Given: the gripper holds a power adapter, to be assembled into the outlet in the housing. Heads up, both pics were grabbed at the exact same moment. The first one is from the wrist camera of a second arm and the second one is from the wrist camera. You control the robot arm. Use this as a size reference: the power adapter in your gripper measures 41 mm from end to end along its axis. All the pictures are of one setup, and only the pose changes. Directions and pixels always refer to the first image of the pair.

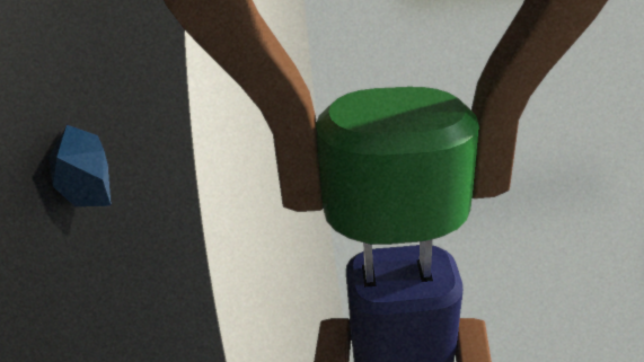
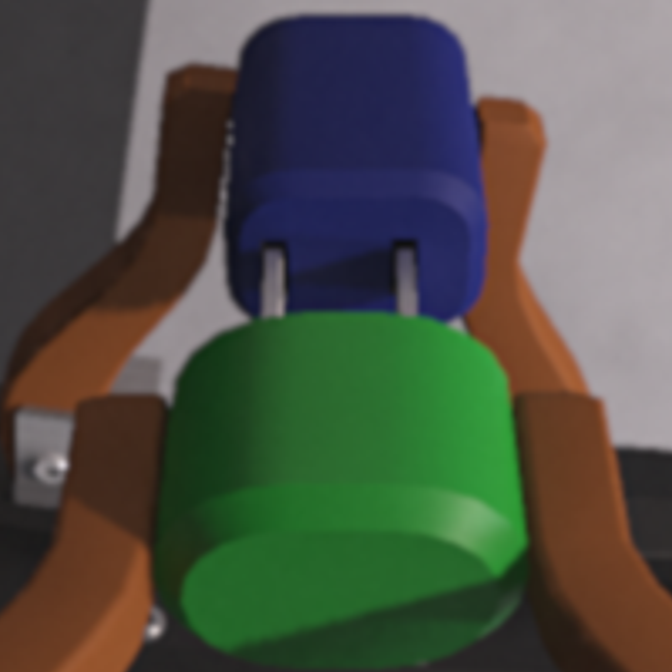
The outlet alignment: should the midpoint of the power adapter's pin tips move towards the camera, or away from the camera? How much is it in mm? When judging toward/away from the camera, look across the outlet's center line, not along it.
0 mm
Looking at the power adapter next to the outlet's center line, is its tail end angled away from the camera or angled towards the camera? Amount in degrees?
0 degrees
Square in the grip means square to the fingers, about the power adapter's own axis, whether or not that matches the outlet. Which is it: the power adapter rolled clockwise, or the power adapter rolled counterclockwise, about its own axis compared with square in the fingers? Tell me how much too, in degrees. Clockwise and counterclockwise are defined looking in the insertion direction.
0 degrees
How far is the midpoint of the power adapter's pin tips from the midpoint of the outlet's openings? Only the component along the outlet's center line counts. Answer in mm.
1 mm

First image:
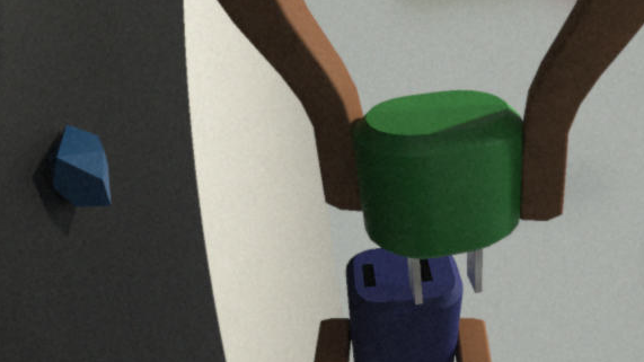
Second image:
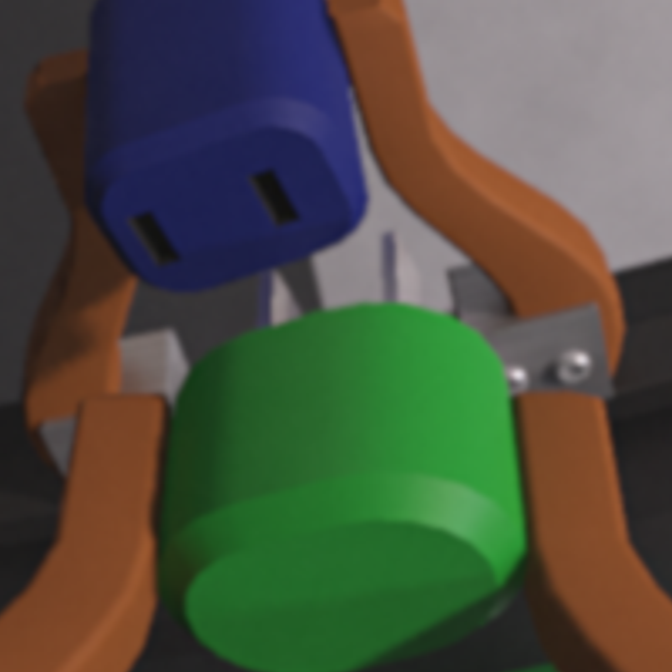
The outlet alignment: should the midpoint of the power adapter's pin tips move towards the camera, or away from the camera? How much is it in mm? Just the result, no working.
8 mm away
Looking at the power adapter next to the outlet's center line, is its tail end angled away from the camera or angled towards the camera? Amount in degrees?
5 degrees away
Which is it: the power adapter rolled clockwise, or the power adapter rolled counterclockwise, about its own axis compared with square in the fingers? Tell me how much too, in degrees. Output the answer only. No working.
23 degrees counterclockwise
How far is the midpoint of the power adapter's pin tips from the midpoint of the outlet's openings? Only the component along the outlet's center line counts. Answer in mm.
3 mm
